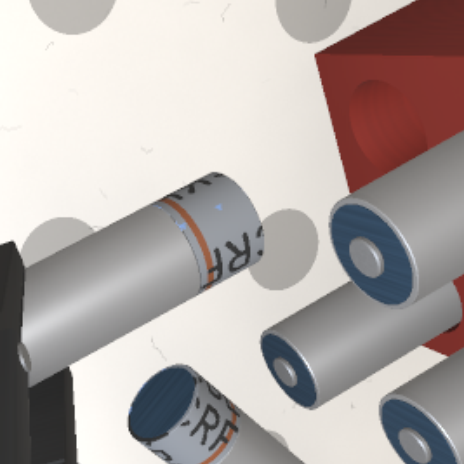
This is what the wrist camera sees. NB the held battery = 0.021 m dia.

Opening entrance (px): [386, 130]
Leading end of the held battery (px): [232, 218]
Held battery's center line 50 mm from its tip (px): [24, 329]
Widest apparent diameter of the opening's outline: 107 px
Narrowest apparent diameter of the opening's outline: 66 px
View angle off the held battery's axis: 63 degrees
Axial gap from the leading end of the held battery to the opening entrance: 40.6 mm
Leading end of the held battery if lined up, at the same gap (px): [230, 217]
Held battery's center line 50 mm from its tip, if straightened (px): [24, 333]
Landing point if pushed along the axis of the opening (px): [390, 130]

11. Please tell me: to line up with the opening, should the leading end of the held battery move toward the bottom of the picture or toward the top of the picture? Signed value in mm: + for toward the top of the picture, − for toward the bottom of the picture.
0.5

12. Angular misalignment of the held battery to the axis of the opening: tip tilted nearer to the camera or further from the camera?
Further

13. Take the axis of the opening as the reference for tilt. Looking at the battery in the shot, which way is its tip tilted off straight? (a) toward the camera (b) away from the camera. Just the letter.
b

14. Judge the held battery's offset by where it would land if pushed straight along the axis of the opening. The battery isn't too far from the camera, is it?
No, it isn't.

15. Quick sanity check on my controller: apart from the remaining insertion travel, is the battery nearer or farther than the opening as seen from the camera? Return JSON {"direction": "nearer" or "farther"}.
{"direction": "nearer"}

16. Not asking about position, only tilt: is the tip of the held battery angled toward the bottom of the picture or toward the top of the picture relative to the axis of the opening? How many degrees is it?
Down, 1 degree
